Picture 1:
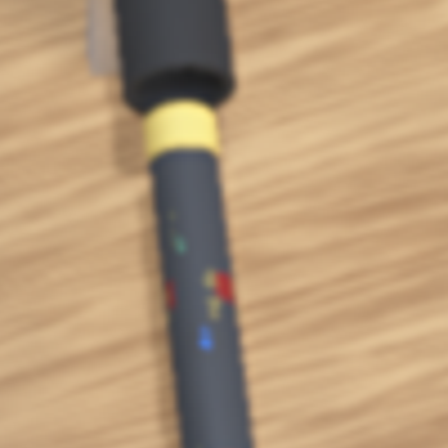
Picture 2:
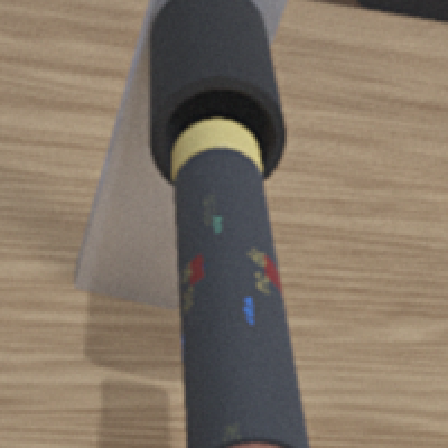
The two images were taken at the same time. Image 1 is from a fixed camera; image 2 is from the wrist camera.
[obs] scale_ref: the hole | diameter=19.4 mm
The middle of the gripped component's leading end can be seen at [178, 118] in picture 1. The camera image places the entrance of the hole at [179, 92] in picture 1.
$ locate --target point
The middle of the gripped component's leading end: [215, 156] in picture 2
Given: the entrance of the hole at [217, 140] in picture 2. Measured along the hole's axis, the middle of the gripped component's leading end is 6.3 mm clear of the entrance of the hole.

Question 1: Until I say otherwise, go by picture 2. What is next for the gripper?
It's lined up and straight, so push it straight in.
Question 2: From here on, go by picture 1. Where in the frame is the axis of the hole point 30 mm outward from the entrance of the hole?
[193, 219]
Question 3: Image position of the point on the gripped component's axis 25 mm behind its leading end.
[191, 224]
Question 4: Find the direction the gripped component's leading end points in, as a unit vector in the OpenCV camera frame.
[-0.07, -0.91, 0.40]
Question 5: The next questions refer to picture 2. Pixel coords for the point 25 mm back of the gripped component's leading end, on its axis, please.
[223, 234]
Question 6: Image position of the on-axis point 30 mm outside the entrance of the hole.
[226, 231]
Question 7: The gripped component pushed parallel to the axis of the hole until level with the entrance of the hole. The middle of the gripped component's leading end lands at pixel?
[213, 139]
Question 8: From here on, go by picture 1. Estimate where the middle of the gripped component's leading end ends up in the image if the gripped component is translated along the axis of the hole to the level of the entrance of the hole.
[175, 92]
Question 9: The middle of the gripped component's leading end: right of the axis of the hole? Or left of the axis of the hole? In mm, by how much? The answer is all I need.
0.8 mm left
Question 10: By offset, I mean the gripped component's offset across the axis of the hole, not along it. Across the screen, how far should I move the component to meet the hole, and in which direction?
0.8 mm to the right
